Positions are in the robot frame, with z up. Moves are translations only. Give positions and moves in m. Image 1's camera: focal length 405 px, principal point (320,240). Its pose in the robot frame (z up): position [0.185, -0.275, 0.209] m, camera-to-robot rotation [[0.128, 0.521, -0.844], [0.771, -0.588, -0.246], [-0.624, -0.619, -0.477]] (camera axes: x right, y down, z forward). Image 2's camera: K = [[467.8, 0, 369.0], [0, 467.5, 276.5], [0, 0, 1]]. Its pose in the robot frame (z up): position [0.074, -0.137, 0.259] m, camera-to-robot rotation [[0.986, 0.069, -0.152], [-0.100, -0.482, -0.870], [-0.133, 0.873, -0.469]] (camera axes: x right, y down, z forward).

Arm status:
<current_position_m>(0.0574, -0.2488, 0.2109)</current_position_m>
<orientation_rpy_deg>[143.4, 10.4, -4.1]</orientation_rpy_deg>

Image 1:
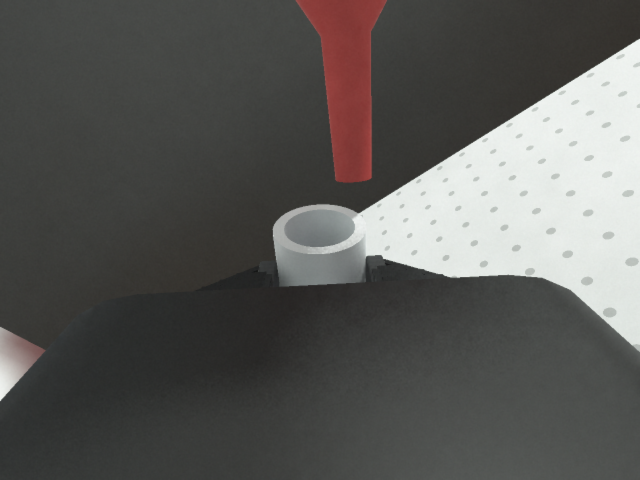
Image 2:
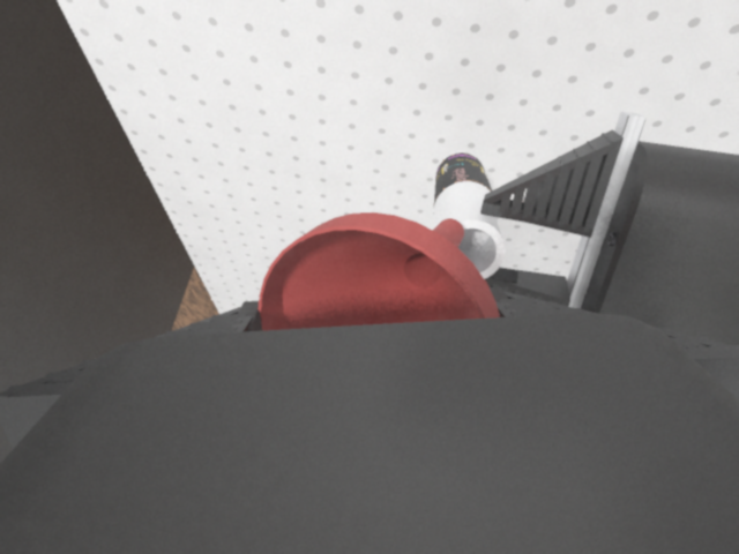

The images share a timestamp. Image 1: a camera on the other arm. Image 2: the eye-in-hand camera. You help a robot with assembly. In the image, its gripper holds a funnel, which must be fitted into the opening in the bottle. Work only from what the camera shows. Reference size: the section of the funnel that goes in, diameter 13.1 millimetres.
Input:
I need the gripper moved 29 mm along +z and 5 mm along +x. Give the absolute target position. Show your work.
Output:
Now at (0.0574, -0.2488, 0.2109)
Move by (0.0050, 0.0000, 0.0290)
x: 0.0574 + 0.0050 = 0.0624
y: -0.2488 + 0.0000 = -0.2488
z: 0.2109 + 0.0290 = 0.2399
Answer: (0.0624, -0.2488, 0.2399)
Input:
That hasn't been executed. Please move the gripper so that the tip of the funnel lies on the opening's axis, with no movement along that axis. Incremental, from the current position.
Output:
(0.0091, -0.0095, 0.0067)
